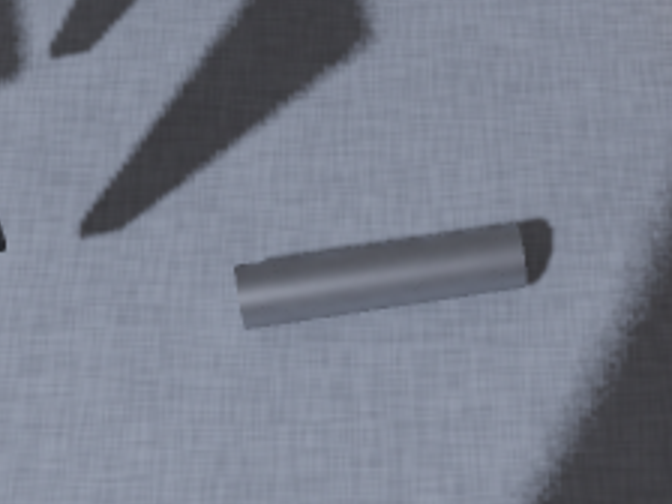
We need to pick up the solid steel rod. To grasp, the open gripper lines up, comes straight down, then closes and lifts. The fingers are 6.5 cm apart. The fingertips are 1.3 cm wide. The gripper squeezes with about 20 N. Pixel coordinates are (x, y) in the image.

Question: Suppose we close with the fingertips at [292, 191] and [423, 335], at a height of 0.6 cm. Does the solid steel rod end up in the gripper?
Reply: Yes
